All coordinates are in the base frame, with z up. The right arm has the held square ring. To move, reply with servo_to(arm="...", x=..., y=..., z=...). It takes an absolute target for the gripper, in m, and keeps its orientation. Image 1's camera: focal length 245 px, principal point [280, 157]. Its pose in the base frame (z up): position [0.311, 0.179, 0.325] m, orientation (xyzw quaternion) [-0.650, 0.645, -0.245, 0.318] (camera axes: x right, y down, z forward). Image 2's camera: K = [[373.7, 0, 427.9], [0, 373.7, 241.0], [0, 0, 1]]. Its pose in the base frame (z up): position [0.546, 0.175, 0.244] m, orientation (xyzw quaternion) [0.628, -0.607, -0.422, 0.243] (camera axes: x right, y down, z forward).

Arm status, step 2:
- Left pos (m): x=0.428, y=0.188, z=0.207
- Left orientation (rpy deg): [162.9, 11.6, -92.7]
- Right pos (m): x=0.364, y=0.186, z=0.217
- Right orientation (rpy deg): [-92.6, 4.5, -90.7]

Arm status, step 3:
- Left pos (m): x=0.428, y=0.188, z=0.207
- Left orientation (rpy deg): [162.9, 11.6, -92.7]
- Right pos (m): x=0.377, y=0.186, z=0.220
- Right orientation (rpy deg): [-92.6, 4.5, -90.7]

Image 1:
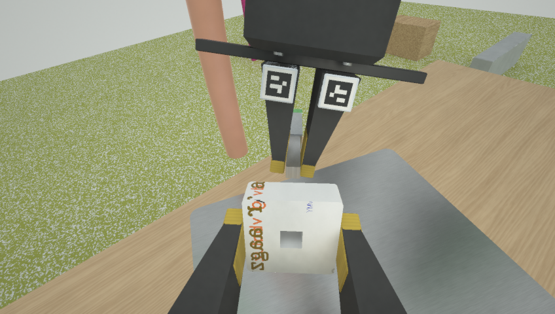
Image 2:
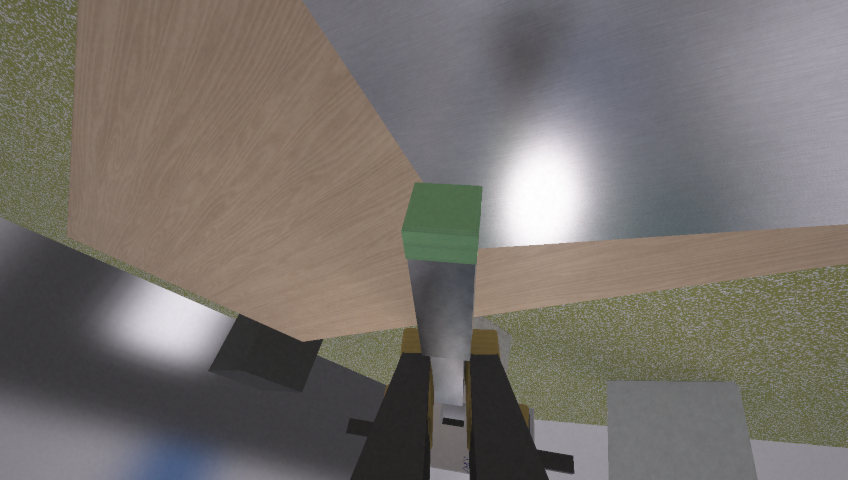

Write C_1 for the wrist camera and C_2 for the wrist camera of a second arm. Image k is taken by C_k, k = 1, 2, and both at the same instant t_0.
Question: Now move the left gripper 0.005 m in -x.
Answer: servo_to(arm="left", x=0.423, y=0.188, z=0.207)
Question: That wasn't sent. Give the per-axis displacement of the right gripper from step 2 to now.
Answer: x=0.013, y=0.000, z=0.003
